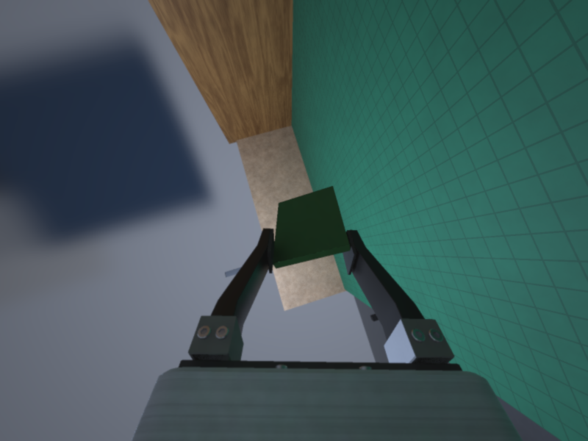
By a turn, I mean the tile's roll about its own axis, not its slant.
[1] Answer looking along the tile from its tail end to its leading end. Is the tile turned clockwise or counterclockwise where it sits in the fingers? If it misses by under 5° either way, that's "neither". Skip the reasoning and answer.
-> Counterclockwise
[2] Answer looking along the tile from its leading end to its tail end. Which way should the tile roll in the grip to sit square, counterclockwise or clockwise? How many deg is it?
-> Counterclockwise, 22°
